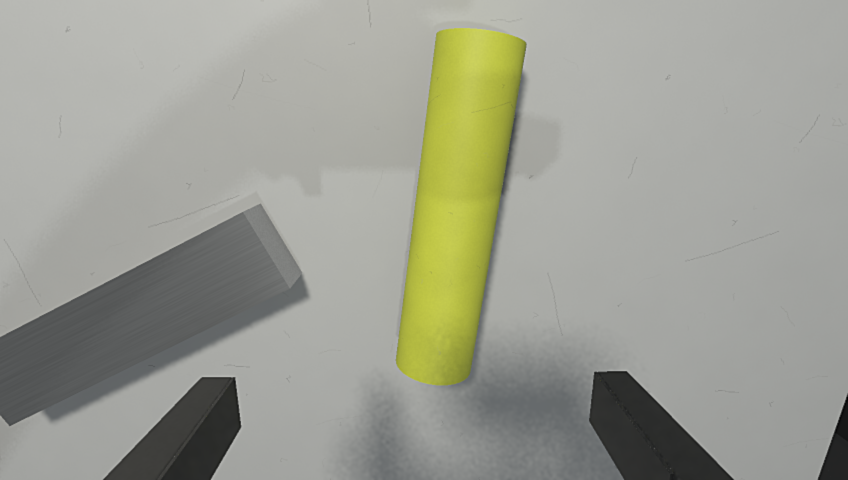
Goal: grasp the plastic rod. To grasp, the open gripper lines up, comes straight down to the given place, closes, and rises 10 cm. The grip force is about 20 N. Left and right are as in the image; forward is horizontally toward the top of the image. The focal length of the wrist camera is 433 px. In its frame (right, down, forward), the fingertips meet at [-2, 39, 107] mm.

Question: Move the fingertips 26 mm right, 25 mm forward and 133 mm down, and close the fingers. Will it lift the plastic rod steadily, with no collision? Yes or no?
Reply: Yes

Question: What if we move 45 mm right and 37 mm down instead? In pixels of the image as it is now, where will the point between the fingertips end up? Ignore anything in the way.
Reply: [550, 330]
